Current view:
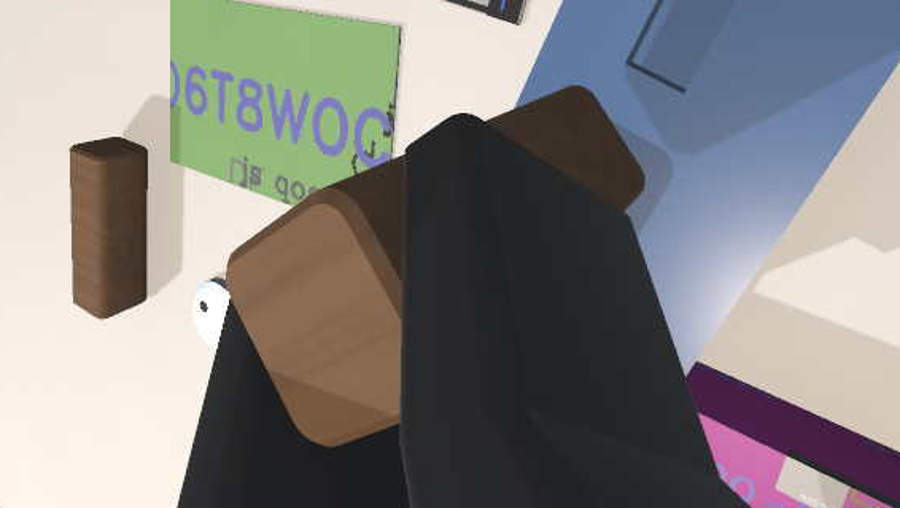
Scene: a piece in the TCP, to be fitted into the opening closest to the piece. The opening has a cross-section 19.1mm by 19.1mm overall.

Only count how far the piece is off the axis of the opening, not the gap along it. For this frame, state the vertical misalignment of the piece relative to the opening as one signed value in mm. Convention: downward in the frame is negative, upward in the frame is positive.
+5 mm

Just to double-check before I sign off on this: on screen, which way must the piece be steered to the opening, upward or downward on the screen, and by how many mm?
Downward, 5 mm

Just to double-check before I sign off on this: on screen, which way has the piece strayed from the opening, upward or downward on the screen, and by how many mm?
Upward, 5 mm

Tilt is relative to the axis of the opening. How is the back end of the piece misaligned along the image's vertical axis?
Tilted down

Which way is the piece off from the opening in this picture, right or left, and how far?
Left, 1 mm

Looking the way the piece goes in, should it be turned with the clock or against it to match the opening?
Against it
